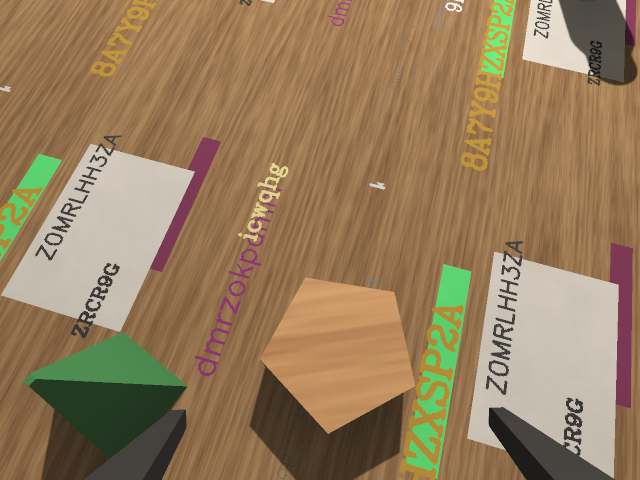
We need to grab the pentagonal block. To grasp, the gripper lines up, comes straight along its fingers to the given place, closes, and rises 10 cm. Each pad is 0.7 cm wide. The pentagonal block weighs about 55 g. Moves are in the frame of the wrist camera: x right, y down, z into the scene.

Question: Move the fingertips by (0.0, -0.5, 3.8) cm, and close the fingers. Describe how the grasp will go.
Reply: The fingers miss it, and close on air.

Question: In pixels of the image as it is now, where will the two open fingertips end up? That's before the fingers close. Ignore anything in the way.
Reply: (211, 372) and (455, 371)

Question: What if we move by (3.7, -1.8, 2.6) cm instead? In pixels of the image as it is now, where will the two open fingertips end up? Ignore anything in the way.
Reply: (295, 348) and (555, 347)

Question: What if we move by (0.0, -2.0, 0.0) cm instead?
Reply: (186, 360) and (488, 358)

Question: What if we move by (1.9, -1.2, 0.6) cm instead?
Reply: (244, 378) and (535, 377)

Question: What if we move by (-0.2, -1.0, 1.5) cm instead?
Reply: (192, 377) and (468, 375)

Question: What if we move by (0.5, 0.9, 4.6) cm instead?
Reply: (228, 397) and (462, 395)
